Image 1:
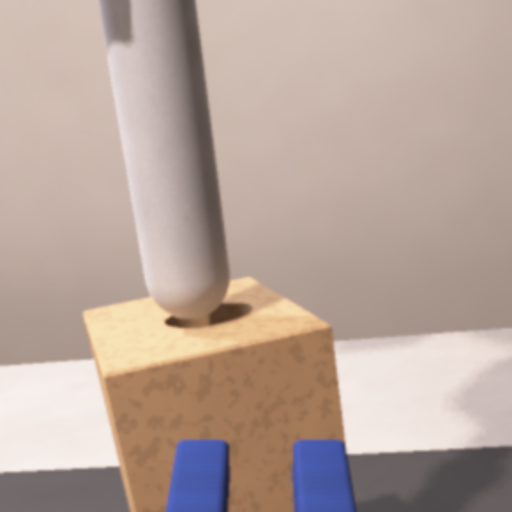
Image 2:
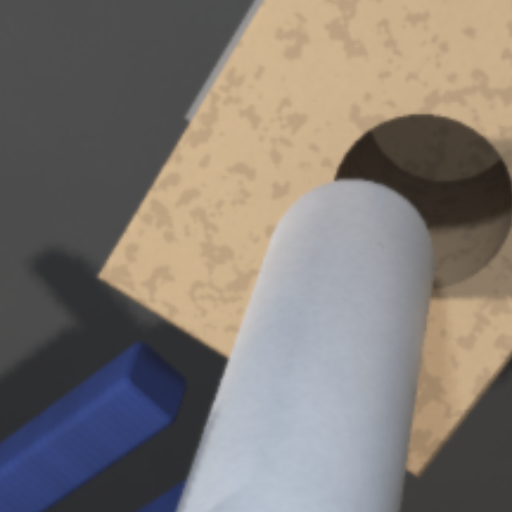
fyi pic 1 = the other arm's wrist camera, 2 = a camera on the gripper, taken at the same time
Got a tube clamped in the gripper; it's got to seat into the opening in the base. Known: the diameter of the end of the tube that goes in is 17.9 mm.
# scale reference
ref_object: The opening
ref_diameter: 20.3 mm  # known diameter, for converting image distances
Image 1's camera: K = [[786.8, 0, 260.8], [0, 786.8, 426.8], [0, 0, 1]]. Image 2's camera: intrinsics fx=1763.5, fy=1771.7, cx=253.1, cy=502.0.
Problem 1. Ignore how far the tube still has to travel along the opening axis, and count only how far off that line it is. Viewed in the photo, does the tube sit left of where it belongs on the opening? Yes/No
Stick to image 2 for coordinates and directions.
Yes

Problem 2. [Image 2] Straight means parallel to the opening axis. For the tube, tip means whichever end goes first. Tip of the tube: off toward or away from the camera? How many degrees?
Toward, 2°

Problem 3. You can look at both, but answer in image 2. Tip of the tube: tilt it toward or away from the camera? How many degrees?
Away, 2°

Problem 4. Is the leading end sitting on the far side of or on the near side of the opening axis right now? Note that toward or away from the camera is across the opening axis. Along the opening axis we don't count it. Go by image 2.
Far side

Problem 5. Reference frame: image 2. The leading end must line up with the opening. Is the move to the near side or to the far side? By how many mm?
Near side, 4.4 mm
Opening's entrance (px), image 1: [208, 314]
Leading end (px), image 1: [194, 316]
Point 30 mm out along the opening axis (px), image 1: [183, 176]
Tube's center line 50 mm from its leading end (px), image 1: [156, 62]
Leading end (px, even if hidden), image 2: [358, 232]
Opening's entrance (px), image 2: [422, 204]
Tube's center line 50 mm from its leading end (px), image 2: [303, 457]
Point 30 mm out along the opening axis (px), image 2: [397, 310]
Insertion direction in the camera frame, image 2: [0.16, -0.48, 0.86]
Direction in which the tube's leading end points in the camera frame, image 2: [0.15, -0.52, 0.84]
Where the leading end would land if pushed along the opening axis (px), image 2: [360, 226]
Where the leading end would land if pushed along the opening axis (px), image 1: [195, 324]
